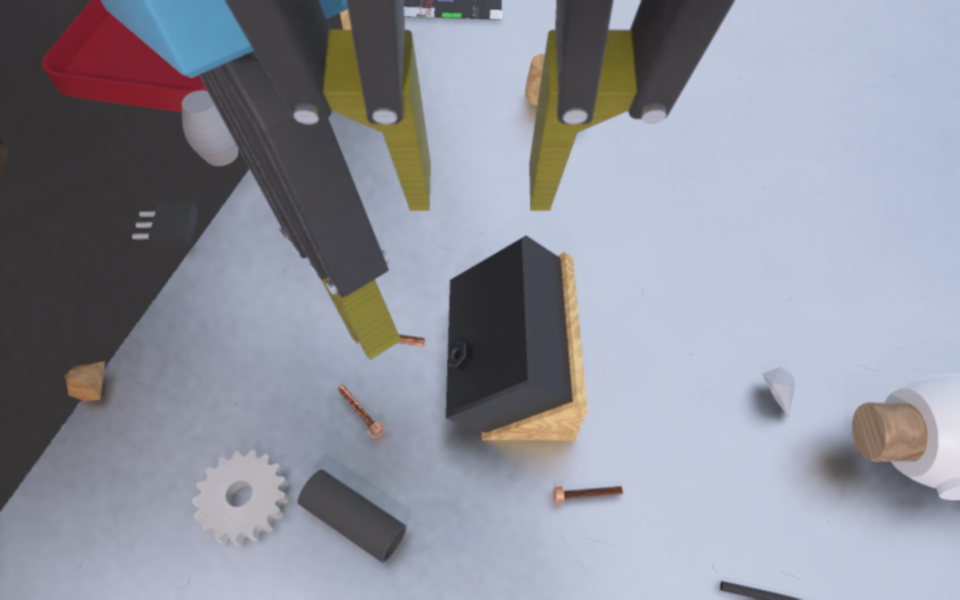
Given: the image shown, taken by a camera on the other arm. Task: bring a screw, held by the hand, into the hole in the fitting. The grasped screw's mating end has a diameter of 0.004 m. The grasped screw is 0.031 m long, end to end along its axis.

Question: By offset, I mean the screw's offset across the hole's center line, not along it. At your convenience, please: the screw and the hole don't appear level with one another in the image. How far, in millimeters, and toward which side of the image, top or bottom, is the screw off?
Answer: Toward the bottom, 1.2 mm

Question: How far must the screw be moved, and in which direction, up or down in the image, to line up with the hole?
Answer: 1.2 mm up

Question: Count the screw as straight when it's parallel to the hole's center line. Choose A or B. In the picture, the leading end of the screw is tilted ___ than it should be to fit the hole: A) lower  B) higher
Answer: B

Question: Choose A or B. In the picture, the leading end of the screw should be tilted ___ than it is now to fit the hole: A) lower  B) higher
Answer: A

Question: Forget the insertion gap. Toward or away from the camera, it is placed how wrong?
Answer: Too much toward the camera
